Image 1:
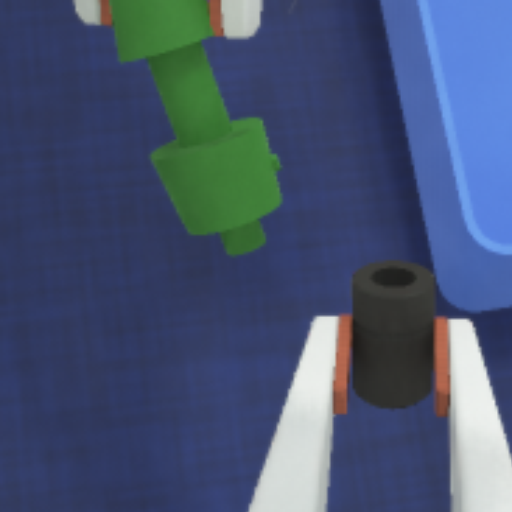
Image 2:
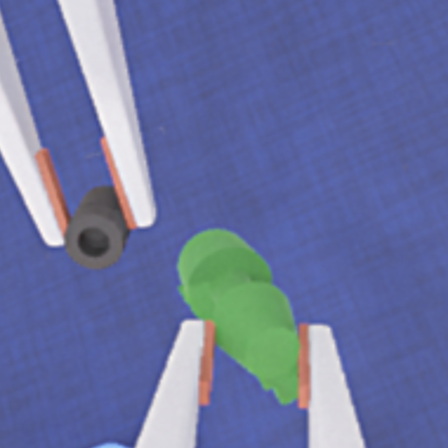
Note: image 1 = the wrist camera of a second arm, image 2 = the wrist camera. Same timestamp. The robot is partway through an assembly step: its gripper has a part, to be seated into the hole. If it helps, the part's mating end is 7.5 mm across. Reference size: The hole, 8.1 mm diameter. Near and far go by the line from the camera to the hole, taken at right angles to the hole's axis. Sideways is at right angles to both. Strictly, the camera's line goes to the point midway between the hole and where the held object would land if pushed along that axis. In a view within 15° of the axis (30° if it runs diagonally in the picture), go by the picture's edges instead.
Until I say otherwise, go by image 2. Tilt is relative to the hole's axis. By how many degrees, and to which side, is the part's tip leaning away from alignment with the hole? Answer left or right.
18 degrees, left
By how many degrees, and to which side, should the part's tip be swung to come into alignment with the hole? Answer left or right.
18 degrees, right
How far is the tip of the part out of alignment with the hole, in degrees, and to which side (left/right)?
18 degrees, left
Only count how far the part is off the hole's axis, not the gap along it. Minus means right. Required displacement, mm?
27.2 mm
